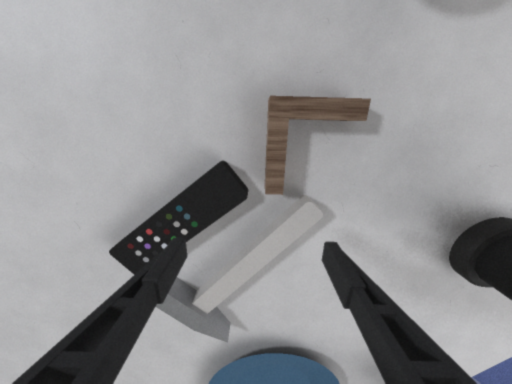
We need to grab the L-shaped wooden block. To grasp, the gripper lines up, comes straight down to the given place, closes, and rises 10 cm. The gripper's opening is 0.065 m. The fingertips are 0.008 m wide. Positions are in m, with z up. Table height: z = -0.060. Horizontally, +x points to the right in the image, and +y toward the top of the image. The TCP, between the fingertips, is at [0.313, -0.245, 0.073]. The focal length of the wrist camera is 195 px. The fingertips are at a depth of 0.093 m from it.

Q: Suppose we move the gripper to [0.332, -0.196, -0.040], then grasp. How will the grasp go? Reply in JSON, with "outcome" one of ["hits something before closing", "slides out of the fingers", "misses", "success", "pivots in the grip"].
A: {"outcome": "success"}
